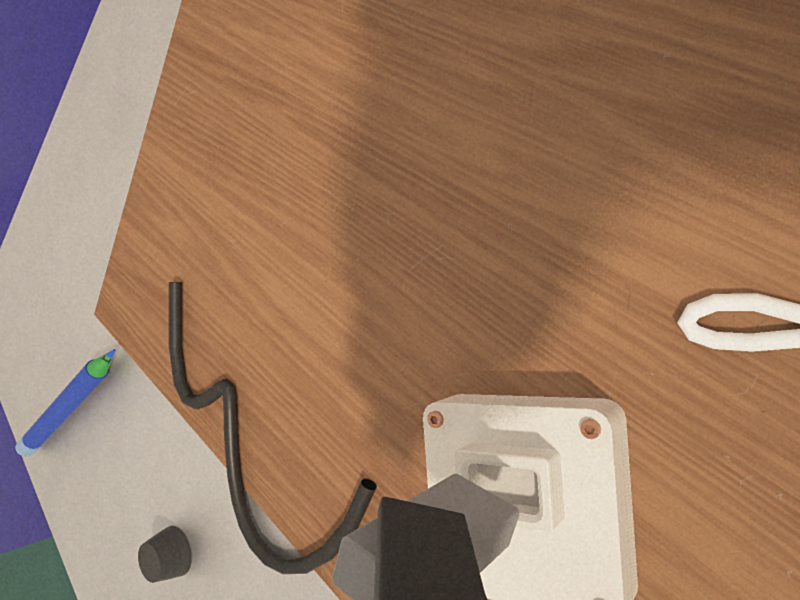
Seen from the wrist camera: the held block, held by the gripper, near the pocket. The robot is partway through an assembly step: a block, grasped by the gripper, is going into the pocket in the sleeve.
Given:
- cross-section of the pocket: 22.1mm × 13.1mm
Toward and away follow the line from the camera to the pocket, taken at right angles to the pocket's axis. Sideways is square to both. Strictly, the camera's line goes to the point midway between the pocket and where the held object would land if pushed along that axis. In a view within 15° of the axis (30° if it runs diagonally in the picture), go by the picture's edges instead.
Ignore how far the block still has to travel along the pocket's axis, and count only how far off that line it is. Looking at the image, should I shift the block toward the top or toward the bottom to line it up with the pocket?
Shift it toward the top of the image.
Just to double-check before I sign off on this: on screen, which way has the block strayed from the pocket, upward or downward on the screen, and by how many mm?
Downward, 1.0 mm
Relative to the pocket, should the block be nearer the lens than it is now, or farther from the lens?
Nearer
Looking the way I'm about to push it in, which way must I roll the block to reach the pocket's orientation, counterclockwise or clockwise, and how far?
Counterclockwise, 22°.
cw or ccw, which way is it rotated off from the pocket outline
cw
